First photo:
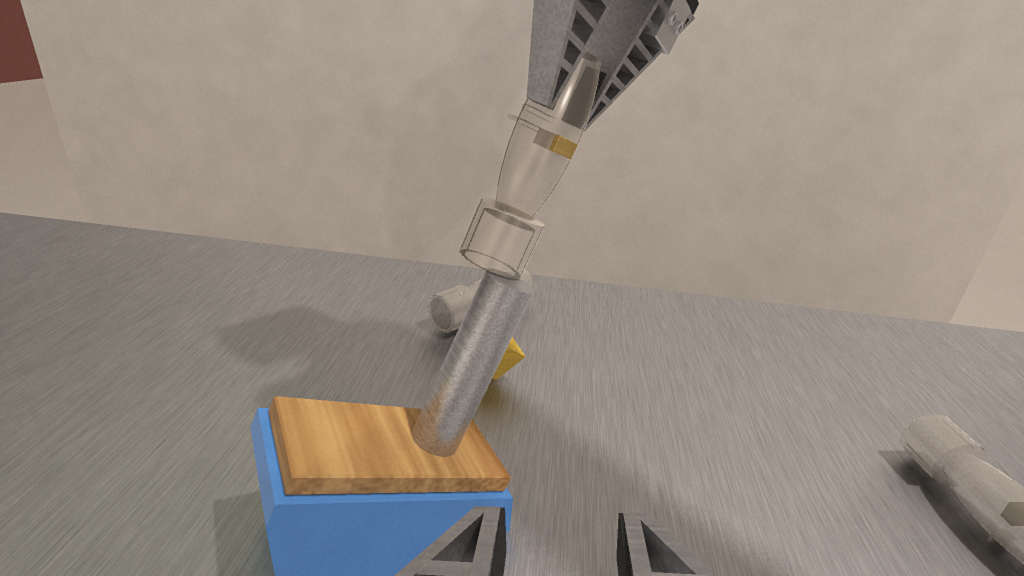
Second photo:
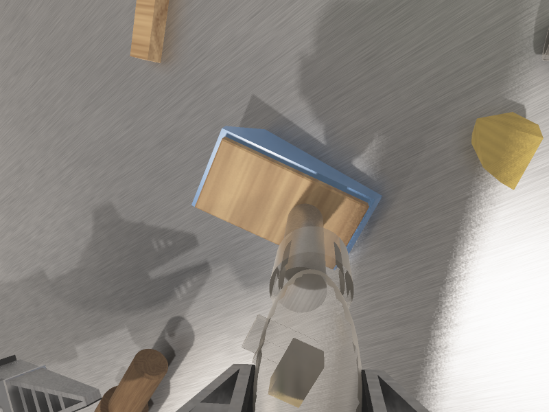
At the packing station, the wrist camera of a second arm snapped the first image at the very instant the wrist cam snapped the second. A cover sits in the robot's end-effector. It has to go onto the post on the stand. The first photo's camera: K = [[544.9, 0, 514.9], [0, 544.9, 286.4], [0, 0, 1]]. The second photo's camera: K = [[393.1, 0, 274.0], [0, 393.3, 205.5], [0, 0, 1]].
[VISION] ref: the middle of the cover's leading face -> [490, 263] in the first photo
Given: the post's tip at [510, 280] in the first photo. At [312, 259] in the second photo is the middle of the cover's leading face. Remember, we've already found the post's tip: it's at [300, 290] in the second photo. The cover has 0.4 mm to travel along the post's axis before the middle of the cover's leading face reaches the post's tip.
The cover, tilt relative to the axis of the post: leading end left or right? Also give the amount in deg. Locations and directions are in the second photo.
right, 0.7 degrees
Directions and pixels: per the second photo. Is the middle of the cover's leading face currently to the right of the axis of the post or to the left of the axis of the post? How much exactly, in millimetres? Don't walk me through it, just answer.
right, 3.5 mm
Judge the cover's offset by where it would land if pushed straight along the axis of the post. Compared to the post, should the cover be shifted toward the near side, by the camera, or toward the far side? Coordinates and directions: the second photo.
Toward the far side, 12.2 mm.
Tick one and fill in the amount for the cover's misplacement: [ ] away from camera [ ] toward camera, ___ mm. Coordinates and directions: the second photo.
Toward camera, 12.2 mm
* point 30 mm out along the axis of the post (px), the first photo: [548, 200]
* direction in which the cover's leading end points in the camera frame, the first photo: [-0.40, 0.88, 0.24]
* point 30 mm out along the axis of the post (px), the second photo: [297, 347]
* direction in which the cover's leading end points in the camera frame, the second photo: [0.11, -0.31, 0.94]
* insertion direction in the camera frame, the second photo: [0.10, -0.32, 0.94]
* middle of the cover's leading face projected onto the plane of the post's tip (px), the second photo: [312, 258]
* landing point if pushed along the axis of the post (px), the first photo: [489, 264]
